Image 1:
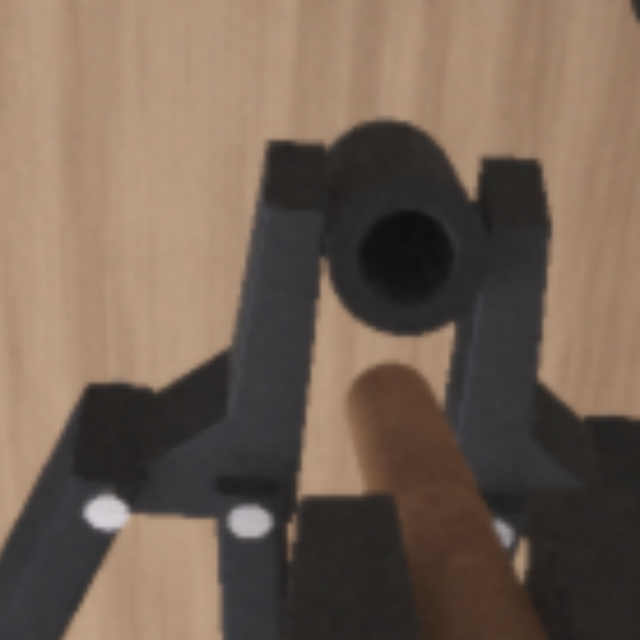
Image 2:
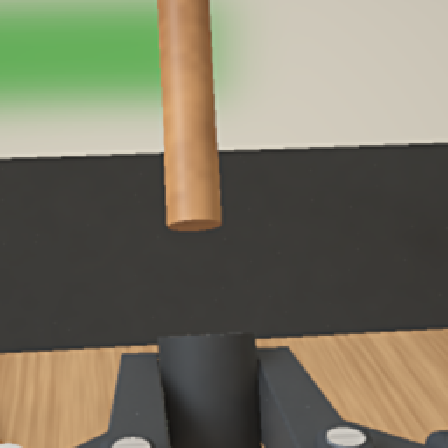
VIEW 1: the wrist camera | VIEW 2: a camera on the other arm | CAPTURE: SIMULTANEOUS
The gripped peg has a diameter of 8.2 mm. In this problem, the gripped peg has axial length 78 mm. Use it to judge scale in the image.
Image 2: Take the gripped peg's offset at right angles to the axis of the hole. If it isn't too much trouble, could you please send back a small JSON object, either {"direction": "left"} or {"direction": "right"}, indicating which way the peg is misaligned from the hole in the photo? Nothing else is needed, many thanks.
{"direction": "left"}
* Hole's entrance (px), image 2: (206, 335)
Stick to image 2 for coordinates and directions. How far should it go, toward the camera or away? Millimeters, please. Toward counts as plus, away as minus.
-10 mm
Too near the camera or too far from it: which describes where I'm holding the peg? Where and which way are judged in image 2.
Too near the camera.
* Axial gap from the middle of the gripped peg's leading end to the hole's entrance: 1.7 cm
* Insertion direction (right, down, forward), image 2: [0.04, 1.00, -0.07]
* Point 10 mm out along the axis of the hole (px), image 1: (417, 281)
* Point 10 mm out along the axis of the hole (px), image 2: (203, 273)
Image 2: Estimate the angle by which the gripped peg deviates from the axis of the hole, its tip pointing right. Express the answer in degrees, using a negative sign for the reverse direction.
0
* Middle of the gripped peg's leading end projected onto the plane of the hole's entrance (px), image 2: (199, 335)
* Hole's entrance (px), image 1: (408, 256)
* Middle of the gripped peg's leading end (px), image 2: (194, 225)
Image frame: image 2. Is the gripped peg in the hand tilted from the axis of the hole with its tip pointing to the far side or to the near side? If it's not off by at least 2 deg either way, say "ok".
Near side
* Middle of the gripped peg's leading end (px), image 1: (390, 407)
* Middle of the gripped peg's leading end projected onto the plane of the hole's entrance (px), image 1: (378, 357)
